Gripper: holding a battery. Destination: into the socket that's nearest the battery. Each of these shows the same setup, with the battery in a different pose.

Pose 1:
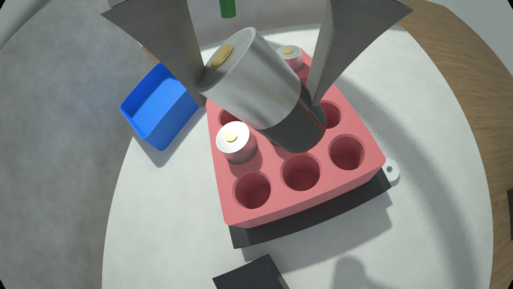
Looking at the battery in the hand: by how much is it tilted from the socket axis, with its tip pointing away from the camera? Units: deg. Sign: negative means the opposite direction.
-1
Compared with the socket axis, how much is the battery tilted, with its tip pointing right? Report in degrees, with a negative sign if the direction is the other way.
24
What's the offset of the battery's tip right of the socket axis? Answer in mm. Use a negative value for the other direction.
4.5

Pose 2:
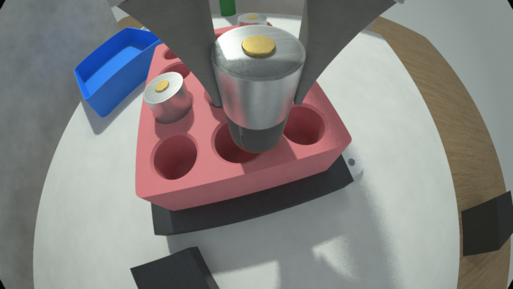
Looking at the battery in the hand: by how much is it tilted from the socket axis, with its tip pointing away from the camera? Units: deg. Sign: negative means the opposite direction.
6
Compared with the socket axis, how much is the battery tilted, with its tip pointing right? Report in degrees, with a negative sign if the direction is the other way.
-1
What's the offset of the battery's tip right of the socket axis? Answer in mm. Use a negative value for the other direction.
11.9

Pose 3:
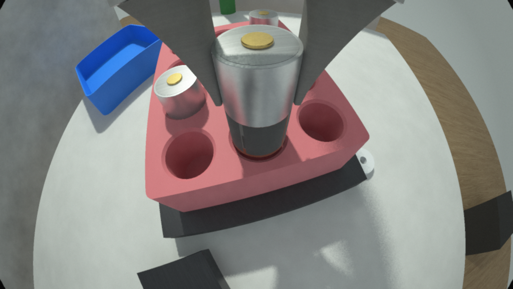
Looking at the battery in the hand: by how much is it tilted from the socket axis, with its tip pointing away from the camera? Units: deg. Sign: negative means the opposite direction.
0
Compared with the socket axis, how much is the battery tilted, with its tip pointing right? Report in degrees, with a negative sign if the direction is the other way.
0
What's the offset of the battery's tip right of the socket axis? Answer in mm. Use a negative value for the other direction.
0.0

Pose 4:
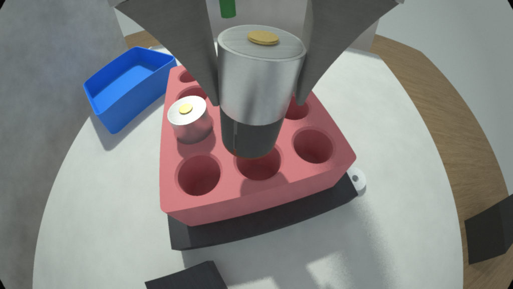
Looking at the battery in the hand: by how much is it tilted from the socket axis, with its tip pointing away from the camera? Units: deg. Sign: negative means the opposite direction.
2
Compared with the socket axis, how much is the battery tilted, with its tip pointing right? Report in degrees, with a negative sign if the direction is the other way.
-7
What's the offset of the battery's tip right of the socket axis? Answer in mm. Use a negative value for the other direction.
-5.7

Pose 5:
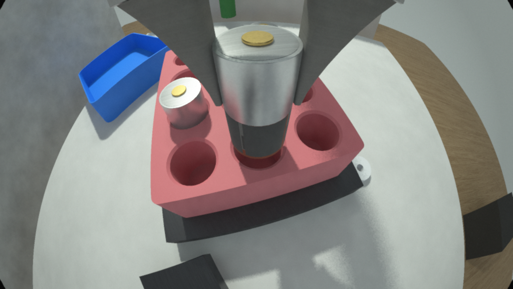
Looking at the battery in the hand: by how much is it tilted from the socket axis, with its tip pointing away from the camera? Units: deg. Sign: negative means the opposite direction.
0
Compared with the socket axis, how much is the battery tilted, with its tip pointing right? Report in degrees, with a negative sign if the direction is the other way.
0
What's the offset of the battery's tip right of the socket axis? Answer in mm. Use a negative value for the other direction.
-0.1

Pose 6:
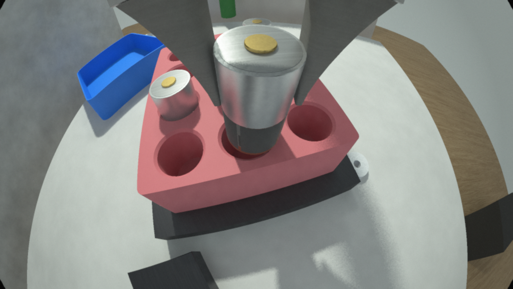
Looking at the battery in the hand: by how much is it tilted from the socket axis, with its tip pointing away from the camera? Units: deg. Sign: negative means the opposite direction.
8
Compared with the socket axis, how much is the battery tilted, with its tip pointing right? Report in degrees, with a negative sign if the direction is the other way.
-3
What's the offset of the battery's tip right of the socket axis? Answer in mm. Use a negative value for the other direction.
4.4

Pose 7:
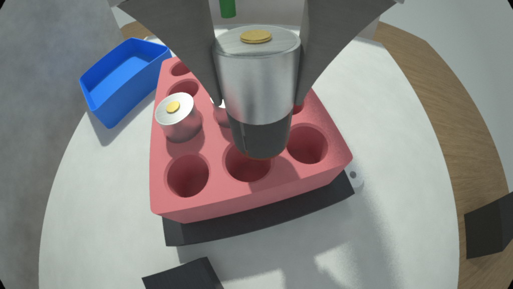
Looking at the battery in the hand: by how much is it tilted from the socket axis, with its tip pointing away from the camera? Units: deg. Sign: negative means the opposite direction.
-4
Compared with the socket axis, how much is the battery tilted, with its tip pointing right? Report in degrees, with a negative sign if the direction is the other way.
1
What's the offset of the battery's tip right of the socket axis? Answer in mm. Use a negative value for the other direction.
9.4

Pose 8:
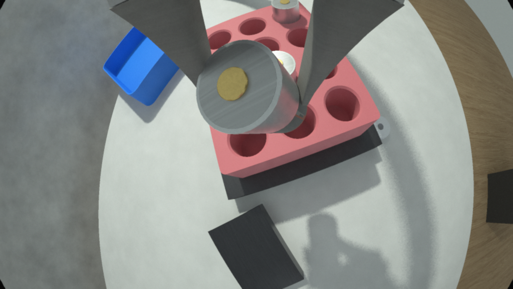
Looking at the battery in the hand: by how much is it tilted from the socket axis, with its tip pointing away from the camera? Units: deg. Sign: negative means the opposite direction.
17
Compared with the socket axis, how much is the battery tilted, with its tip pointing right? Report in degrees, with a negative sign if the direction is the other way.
12
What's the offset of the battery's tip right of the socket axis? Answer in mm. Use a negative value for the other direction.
-10.6
